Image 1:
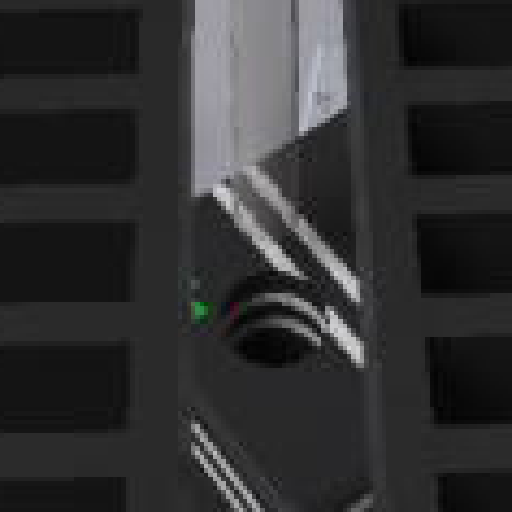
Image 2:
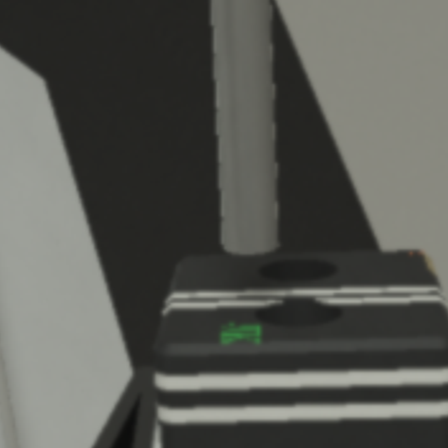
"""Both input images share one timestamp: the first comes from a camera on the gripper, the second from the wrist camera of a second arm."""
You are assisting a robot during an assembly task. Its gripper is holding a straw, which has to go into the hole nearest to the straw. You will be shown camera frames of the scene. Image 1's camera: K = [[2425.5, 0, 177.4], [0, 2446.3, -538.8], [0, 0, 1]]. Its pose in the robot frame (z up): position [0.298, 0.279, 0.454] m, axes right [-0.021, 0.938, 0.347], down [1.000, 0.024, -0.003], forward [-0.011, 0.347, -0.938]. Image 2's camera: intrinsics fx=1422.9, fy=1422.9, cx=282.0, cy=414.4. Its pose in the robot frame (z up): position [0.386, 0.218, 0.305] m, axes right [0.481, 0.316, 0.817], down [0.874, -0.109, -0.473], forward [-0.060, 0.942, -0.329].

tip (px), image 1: (266, 214)
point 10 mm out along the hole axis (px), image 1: (272, 244)
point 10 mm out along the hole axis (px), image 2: (295, 220)
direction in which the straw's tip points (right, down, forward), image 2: [0.03, 0.93, 0.37]
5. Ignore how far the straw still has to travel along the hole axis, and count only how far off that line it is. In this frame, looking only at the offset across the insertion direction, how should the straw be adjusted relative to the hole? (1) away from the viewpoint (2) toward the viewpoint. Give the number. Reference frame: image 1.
2
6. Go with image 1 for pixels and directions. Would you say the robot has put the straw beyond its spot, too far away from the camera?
Yes
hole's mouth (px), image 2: (298, 312)
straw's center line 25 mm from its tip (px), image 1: (263, 14)
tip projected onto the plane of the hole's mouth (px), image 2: (253, 305)
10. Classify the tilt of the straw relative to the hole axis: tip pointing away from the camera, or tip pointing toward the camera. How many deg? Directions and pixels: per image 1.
0°
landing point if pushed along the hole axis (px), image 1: (268, 261)
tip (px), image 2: (250, 246)
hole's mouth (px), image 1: (273, 318)
